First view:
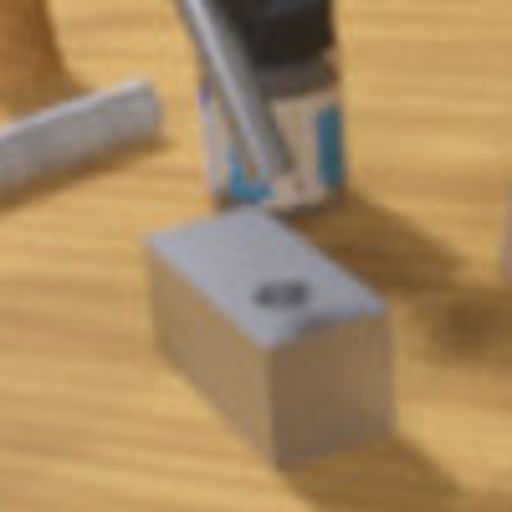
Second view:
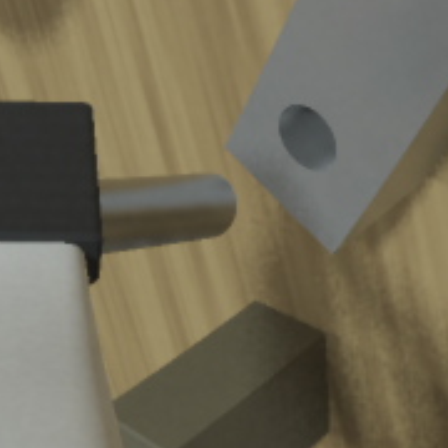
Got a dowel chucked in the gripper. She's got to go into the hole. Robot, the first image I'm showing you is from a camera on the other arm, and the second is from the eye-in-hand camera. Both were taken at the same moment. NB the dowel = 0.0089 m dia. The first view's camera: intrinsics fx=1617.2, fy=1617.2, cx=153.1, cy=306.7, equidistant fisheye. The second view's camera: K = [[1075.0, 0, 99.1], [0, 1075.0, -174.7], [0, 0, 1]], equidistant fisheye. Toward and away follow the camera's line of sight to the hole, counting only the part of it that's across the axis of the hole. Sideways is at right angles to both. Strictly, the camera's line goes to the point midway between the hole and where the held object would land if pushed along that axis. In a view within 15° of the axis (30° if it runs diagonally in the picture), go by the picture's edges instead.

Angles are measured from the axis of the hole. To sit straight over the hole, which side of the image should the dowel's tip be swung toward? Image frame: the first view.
Left

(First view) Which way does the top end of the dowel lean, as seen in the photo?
Left

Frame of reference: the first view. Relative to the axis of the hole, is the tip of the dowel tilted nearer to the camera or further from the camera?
Nearer

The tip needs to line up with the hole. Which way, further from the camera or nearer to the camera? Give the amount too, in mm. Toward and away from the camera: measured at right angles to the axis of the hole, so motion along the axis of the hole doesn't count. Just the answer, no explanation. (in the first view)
Nearer, 2 mm

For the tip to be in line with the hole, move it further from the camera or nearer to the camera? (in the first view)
Nearer
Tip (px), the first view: [274, 180]
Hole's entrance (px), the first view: [282, 294]
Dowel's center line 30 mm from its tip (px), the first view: [209, 22]
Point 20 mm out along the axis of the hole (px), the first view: [274, 192]
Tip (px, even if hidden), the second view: [210, 205]
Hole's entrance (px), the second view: [307, 138]
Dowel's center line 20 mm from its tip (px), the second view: [120, 214]
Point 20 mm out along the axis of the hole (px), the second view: [213, 200]
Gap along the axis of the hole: 22 mm
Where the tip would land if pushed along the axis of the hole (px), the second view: [313, 135]
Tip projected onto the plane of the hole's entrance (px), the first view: [283, 290]
